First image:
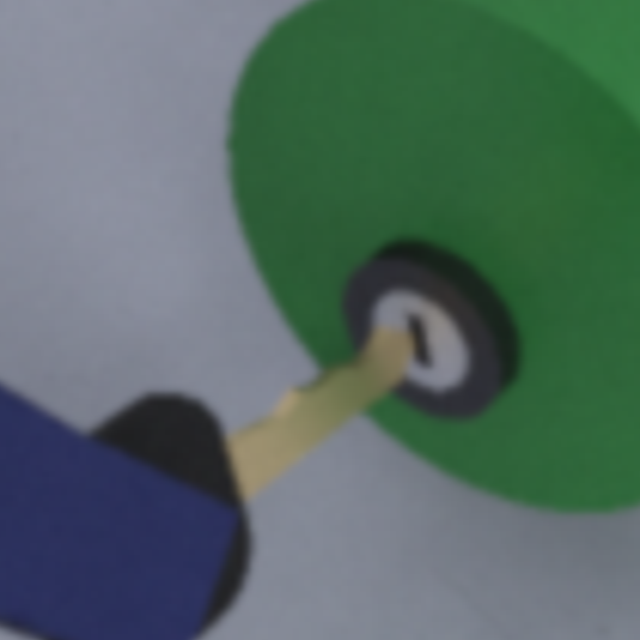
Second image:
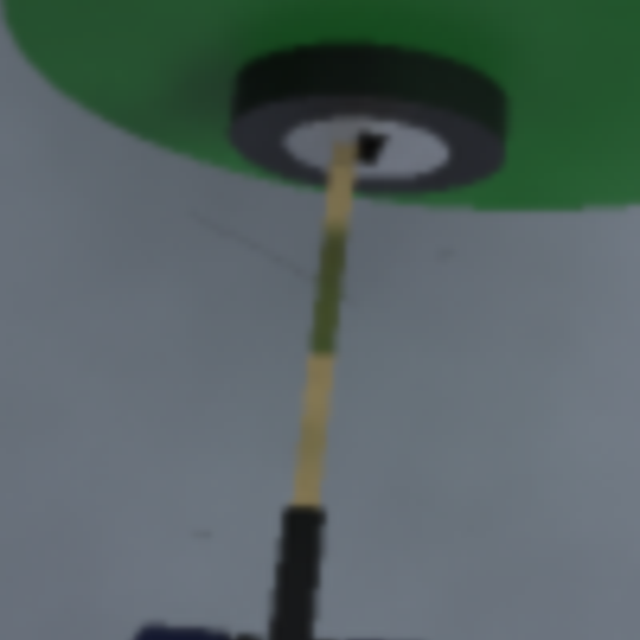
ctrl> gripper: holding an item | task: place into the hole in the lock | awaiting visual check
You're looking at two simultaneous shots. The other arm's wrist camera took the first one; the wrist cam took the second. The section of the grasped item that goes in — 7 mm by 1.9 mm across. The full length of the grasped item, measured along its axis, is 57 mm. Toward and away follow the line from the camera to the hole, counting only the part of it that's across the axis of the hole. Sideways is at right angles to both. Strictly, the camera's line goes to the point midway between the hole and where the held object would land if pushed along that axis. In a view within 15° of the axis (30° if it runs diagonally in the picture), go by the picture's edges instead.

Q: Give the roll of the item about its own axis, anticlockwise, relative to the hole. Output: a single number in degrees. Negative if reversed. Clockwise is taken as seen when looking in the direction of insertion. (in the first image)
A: 7
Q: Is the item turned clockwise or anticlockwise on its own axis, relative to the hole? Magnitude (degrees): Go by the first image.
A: 7° anticlockwise
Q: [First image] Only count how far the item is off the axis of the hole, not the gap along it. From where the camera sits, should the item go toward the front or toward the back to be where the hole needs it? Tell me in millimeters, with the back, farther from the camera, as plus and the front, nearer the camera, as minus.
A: -1.3 mm
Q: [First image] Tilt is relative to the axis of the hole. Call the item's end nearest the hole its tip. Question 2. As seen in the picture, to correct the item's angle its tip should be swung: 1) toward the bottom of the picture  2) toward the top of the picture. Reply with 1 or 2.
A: 2
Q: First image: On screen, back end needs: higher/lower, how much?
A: Lower, 4°
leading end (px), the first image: (406, 338)
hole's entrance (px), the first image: (419, 340)
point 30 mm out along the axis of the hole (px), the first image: (254, 492)
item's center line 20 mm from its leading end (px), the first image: (292, 425)
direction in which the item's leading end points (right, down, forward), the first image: [0.59, -0.41, 0.70]
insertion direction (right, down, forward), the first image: [0.55, -0.47, 0.69]
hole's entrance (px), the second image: (367, 148)
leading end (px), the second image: (344, 148)
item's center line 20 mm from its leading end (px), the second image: (318, 390)
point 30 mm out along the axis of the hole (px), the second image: (336, 526)
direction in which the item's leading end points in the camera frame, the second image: [0.08, -0.92, 0.40]
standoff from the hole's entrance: 0.2 mm
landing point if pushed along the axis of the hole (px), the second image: (344, 146)
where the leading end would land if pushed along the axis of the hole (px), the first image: (407, 337)
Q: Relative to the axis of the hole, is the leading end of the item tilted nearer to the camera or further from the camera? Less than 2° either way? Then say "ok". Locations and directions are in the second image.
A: further
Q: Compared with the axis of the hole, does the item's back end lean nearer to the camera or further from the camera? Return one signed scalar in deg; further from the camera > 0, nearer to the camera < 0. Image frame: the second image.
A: -4
